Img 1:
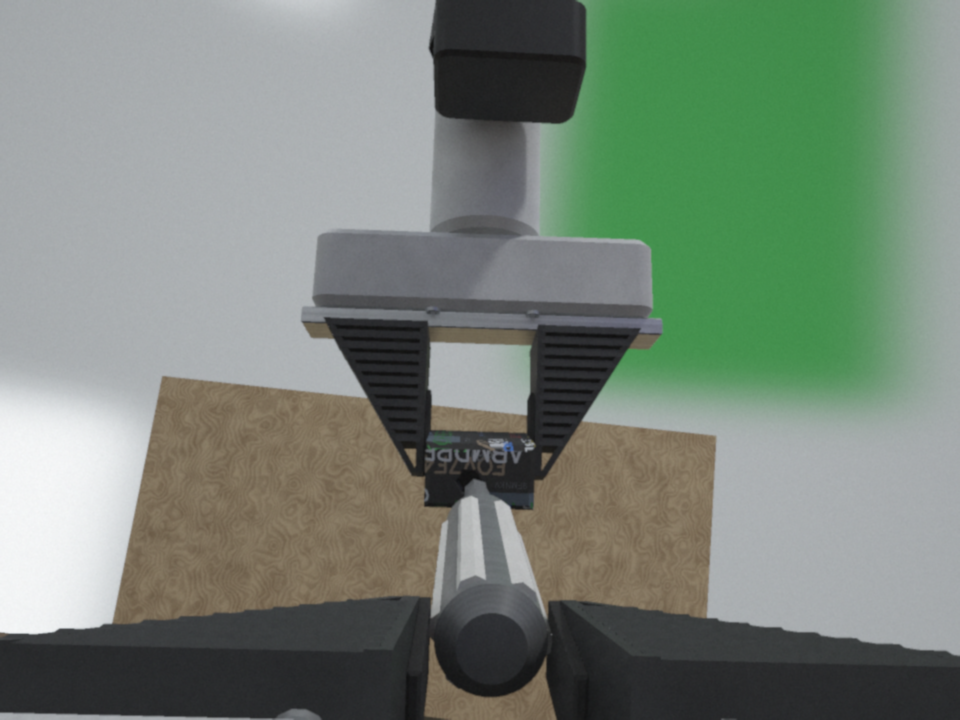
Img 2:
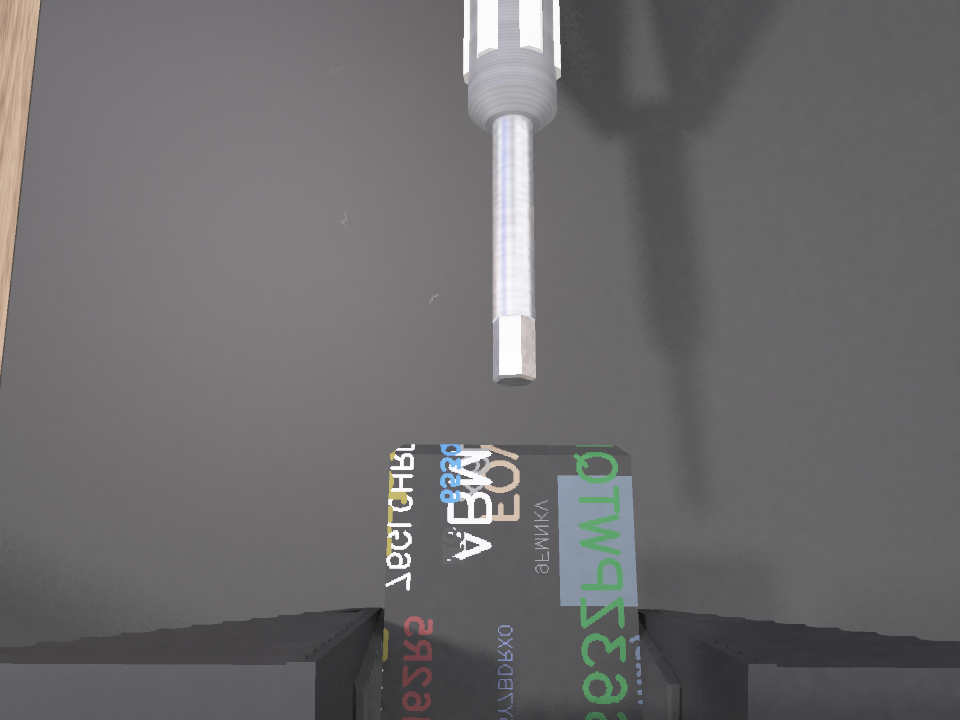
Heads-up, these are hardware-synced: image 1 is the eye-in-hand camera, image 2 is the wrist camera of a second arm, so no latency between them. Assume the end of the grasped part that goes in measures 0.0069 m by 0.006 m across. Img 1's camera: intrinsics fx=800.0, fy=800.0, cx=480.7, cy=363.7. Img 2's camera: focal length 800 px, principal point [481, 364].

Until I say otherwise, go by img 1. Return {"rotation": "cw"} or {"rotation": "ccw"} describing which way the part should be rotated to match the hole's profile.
{"rotation": "ccw"}
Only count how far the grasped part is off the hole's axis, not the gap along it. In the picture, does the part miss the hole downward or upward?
It misses downward in the picture.
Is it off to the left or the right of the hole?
right
